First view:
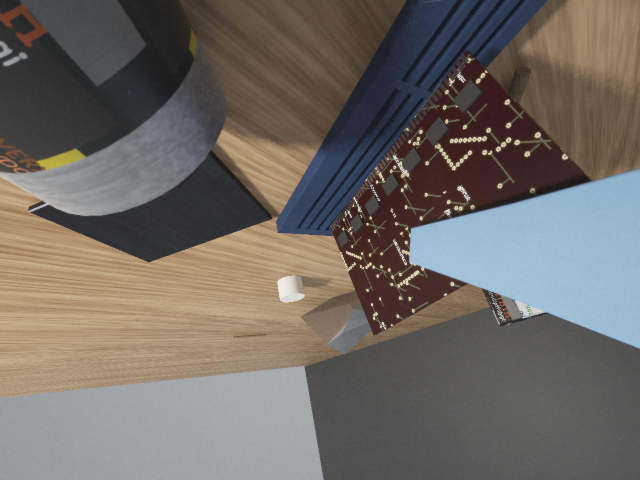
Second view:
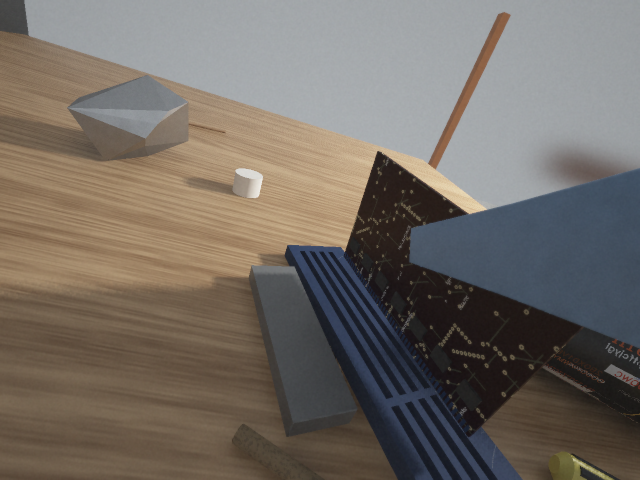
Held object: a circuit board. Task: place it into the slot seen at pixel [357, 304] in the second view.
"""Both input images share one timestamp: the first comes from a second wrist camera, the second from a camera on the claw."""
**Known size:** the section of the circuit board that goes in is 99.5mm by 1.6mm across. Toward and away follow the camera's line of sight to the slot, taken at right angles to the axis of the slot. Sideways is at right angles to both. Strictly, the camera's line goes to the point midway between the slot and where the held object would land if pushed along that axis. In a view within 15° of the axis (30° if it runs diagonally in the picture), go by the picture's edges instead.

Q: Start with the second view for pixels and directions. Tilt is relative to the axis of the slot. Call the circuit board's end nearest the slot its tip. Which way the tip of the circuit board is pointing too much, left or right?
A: It points too much to the right.
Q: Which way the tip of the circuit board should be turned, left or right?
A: It should be turned to the left.
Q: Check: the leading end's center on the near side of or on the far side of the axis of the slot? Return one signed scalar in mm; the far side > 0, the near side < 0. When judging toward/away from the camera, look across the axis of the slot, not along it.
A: -15.7
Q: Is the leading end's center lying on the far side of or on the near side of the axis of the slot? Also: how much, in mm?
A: near side, 15.7 mm
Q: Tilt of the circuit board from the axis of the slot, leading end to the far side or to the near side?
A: far side
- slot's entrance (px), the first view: [347, 178]
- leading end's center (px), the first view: [380, 162]
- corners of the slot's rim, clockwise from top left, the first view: [407, 94], [414, 97], [311, 228], [306, 228]
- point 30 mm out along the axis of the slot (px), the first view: [363, 226]
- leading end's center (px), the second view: [390, 323]
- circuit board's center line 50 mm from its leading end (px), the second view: [436, 233]
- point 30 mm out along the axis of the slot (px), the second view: [378, 259]
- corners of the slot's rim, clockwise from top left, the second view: [319, 252], [323, 252], [417, 388], [411, 390]
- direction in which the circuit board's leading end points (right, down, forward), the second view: [-0.21, 0.82, 0.54]
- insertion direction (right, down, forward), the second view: [-0.29, 0.84, 0.45]
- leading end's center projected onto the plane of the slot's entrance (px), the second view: [381, 340]
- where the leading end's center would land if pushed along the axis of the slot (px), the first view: [373, 144]
